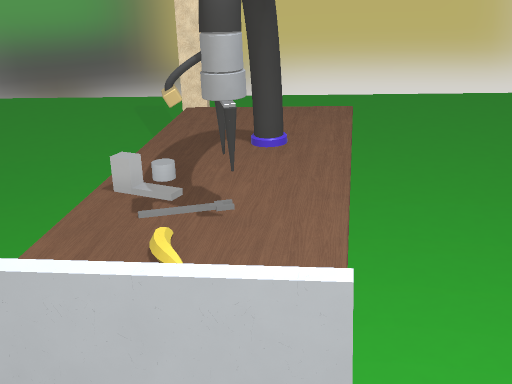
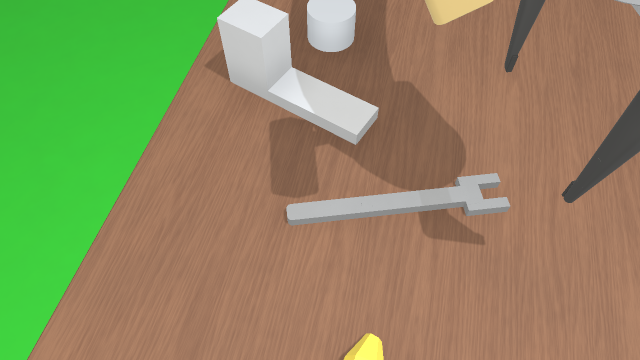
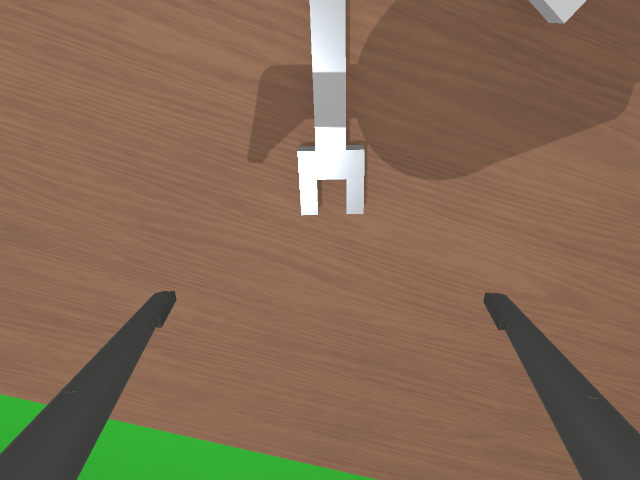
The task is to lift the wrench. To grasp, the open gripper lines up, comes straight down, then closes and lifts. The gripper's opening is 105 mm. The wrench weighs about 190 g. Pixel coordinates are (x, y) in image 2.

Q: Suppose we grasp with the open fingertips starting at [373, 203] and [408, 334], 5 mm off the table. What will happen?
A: A finger hits the wrench on the way in.
